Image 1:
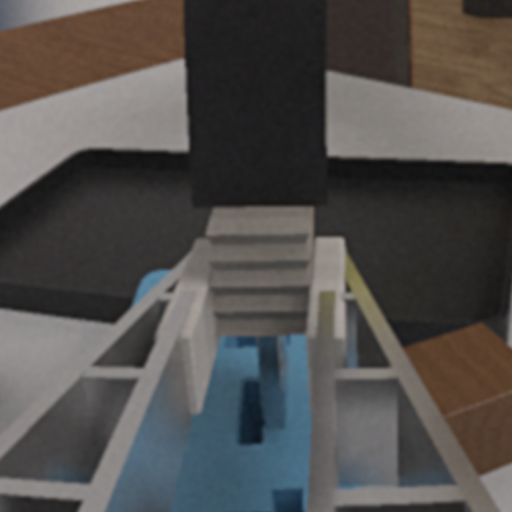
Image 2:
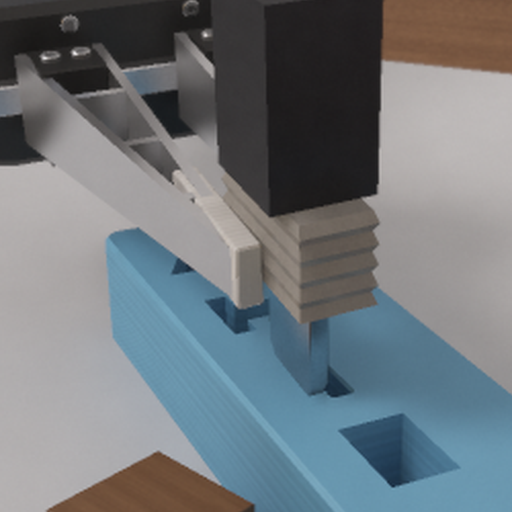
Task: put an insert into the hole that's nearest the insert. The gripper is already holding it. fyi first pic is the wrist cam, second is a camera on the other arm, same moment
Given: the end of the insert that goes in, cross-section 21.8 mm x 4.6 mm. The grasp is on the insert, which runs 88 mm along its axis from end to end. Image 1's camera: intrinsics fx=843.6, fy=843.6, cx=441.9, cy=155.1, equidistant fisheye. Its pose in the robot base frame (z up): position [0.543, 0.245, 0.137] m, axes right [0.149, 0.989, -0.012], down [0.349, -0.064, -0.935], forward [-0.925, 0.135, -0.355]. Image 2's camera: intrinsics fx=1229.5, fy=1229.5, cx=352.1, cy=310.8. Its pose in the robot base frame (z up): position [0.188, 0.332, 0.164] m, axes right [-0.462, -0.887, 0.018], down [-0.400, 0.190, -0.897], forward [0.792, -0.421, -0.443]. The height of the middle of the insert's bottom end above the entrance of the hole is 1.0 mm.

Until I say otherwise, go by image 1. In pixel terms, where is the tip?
(277, 404)
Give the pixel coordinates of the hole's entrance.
(252, 409)
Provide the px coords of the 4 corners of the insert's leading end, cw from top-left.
(269, 381), (287, 381), (285, 428), (265, 429)
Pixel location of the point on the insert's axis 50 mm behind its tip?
(264, 169)
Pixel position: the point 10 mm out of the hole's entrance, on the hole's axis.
(246, 369)
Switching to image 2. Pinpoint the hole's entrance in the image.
(320, 371)
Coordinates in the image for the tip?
(298, 372)
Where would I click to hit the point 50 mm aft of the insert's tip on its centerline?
(296, 166)
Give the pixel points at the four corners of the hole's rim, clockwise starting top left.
(290, 352), (309, 348), (353, 391), (333, 396)
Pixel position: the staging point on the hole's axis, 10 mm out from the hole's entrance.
(320, 331)
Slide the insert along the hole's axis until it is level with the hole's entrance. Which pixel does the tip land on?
(298, 376)
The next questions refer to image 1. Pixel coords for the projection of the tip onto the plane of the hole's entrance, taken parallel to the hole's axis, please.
(277, 408)
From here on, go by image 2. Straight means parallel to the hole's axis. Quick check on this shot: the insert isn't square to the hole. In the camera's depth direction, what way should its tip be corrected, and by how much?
Toward the camera, 5.7°
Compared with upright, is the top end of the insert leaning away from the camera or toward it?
toward
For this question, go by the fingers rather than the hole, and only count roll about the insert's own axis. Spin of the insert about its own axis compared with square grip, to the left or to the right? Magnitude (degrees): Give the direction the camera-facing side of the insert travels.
right, 1.4°
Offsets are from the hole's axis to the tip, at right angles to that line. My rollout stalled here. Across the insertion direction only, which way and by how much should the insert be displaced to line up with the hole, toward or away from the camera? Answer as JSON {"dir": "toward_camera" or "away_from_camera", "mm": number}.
{"dir": "away_from_camera", "mm": 2.1}
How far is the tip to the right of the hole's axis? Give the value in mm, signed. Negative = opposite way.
-4.9
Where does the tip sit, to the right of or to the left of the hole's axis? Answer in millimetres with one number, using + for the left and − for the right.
4.9
